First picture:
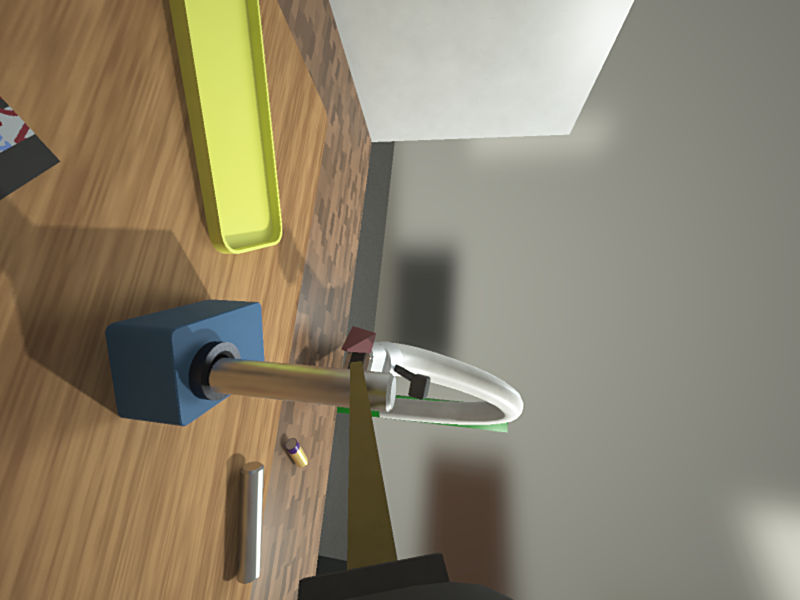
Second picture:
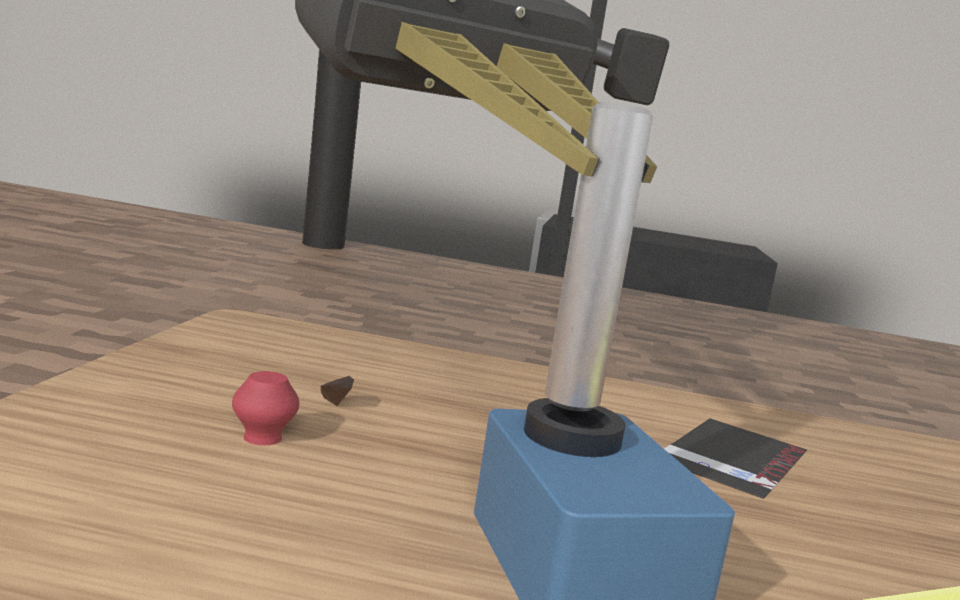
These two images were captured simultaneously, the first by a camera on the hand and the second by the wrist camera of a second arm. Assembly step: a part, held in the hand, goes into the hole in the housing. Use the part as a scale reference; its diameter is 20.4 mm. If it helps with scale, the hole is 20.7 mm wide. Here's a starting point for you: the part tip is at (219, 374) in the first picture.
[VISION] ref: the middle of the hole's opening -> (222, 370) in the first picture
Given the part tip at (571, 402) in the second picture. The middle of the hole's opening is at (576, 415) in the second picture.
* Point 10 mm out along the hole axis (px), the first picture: (237, 372)
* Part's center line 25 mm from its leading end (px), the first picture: (257, 378)
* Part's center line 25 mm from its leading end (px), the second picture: (583, 336)
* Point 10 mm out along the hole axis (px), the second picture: (580, 388)
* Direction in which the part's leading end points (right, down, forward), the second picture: [-0.14, 0.97, 0.21]
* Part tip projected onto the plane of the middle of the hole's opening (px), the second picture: (570, 408)
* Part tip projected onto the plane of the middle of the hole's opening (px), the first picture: (215, 374)

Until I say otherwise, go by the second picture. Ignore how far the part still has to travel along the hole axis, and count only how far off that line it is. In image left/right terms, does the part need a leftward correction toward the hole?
No

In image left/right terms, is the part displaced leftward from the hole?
Yes

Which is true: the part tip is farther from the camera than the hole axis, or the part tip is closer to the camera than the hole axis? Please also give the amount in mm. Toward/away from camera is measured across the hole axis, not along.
5.6 mm farther

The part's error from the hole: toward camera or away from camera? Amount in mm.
Away from camera, 5.6 mm.

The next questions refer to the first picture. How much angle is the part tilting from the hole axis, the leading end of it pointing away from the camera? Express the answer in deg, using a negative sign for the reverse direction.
0

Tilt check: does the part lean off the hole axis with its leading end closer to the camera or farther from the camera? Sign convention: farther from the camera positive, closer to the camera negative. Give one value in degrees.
0

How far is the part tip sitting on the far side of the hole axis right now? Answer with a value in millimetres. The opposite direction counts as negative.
-5.6

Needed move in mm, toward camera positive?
-5.6 mm
